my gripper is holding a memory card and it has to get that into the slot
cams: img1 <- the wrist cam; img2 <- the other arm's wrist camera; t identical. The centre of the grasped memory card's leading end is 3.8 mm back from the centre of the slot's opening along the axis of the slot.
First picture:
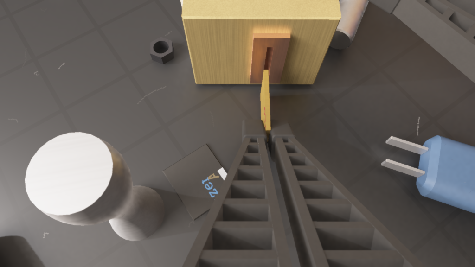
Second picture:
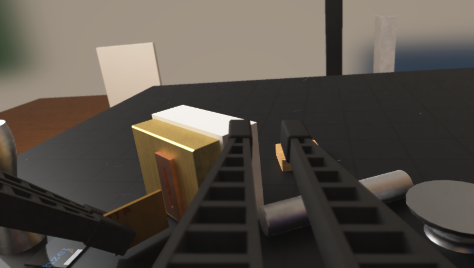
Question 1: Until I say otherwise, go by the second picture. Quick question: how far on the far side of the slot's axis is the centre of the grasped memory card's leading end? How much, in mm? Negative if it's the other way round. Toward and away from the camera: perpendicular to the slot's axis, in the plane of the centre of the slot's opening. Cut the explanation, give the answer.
7
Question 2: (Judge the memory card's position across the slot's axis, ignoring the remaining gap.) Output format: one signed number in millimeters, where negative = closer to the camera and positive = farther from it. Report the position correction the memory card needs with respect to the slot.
-7
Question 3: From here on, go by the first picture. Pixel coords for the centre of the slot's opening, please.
[268, 63]
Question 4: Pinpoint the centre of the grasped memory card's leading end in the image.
[264, 82]
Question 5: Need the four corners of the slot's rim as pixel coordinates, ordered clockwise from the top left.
[267, 47], [273, 47], [268, 77], [262, 77]
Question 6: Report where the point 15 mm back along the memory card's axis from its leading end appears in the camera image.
[264, 108]
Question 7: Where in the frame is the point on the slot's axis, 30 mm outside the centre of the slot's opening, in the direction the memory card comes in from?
[270, 118]
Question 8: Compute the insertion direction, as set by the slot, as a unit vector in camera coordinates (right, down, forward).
[0.00, -0.92, 0.39]
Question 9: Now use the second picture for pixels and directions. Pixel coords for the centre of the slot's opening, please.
[168, 187]
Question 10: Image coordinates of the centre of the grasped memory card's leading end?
[164, 208]
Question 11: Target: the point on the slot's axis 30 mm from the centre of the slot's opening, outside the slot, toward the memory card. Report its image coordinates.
[116, 211]
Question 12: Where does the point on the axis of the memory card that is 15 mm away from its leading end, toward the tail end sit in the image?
[140, 220]
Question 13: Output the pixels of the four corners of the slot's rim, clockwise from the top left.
[162, 166], [165, 168], [173, 208], [170, 206]
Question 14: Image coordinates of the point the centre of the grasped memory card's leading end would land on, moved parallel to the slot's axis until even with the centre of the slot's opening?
[170, 205]
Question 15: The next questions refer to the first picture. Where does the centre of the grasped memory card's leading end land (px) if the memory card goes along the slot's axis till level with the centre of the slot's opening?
[263, 76]
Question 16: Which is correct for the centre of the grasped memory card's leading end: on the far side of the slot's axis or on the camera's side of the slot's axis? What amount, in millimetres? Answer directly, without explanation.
12 mm to the far side
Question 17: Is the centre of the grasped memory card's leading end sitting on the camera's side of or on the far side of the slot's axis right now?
far side
